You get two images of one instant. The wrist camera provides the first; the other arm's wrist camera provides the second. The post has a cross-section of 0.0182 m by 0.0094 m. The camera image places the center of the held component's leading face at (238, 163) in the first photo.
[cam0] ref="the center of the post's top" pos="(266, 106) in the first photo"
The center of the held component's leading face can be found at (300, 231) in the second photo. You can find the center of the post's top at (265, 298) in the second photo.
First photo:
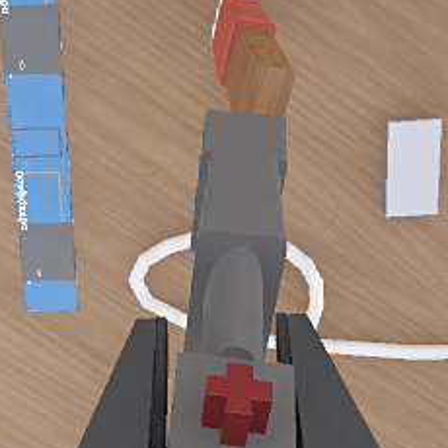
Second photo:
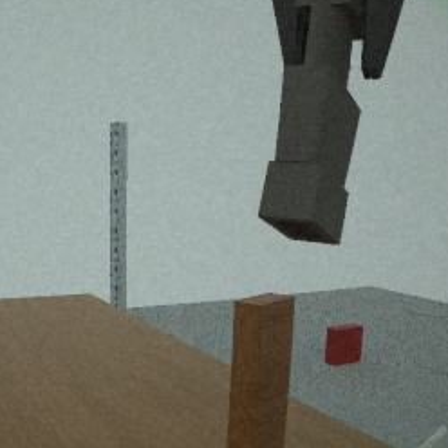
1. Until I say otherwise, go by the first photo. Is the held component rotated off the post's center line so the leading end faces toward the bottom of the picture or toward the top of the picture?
Up
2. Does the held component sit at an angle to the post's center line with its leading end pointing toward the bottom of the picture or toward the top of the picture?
Up
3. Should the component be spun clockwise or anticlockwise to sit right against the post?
clockwise
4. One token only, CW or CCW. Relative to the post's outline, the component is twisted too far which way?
CCW
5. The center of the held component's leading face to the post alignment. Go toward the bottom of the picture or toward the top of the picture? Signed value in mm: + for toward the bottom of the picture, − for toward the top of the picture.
-8.1
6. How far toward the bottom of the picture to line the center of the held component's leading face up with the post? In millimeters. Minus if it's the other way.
-8.1
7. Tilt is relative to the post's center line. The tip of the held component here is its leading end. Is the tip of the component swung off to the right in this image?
Yes.
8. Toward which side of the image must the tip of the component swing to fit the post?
Left
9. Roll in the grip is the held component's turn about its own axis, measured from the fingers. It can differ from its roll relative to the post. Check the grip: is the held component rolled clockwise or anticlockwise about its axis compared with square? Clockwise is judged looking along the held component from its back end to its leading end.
Clockwise
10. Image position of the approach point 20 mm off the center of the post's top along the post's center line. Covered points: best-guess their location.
(274, 127)
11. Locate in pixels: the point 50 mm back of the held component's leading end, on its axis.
(231, 323)
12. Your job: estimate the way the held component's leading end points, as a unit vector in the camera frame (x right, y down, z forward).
[0.11, -0.66, 0.75]
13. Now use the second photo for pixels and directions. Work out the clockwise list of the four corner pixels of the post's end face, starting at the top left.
(233, 300), (269, 292), (295, 296), (261, 305)
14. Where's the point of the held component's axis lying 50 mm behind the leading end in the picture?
(326, 75)
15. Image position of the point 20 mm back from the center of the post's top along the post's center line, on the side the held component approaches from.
(267, 228)
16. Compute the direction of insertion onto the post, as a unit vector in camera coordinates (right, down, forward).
[0.00, 0.99, 0.10]
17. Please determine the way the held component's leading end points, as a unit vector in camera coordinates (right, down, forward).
[-0.24, 0.96, -0.12]
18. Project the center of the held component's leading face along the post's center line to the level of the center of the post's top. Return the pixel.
(297, 296)
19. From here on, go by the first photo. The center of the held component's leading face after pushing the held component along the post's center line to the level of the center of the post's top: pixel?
(234, 140)
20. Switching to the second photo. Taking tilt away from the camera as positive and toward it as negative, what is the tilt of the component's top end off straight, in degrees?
+16°
